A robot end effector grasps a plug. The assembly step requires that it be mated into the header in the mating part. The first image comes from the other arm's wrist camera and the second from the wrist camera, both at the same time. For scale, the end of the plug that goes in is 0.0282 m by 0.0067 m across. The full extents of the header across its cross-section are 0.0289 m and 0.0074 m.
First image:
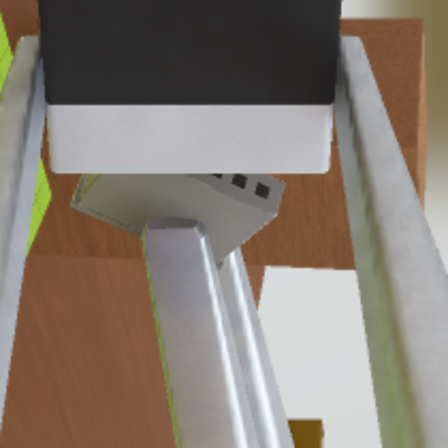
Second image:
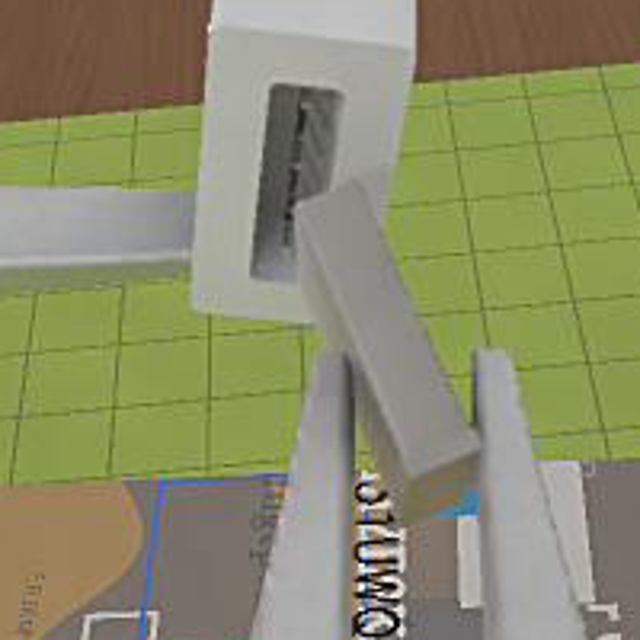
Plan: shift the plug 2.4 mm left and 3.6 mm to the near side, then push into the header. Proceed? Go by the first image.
No. Tilt the plug's tail end 21° right and 29° to the near side, pivoting on its leading end. Twist it 12° clockwise, as seen from its tail end. Then make that move, and slide it straight in.
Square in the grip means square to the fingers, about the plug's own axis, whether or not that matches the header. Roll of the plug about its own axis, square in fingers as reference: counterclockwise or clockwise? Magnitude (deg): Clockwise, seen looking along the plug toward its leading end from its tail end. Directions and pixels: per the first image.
3° clockwise
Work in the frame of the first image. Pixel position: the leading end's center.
(205, 164)
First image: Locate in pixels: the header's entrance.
(189, 133)
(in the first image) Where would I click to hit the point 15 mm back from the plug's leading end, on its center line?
(174, 196)
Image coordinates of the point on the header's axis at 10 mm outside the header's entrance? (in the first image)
(189, 184)
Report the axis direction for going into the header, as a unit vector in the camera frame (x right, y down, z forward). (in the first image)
[0.00, -0.87, -0.49]
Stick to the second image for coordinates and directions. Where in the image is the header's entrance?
(293, 190)
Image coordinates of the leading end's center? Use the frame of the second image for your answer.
(326, 239)
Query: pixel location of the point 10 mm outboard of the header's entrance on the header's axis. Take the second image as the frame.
(288, 260)
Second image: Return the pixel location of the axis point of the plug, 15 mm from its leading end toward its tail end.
(385, 372)
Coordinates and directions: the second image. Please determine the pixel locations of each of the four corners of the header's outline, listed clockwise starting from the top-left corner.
(270, 81), (345, 90), (314, 286), (248, 279)
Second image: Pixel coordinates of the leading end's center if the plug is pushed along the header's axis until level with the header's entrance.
(330, 177)
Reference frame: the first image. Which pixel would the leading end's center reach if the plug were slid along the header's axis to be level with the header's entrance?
(205, 119)
